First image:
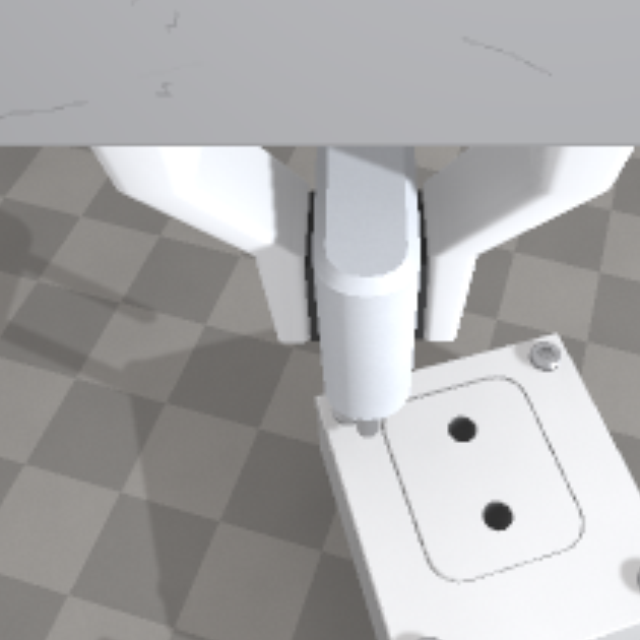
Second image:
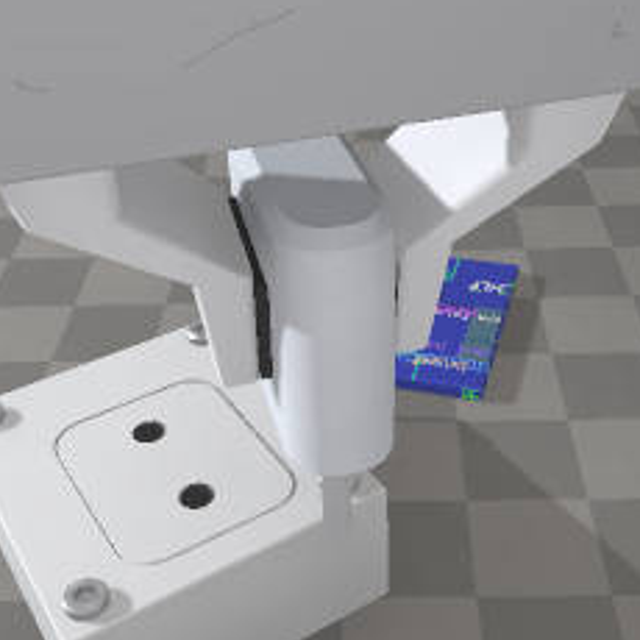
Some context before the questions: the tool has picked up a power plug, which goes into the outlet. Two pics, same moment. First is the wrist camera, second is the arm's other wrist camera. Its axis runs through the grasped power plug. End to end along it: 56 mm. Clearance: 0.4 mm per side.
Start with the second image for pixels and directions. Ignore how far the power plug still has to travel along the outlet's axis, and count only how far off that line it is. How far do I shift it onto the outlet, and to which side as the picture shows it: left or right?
23.4 mm to the left
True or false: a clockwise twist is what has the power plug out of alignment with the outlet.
True
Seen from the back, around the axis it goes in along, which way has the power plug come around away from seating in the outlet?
Clockwise
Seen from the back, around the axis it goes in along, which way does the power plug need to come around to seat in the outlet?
Counterclockwise
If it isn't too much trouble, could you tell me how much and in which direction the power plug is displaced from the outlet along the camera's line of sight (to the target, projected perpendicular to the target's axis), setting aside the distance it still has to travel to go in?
14.5 mm toward the camera
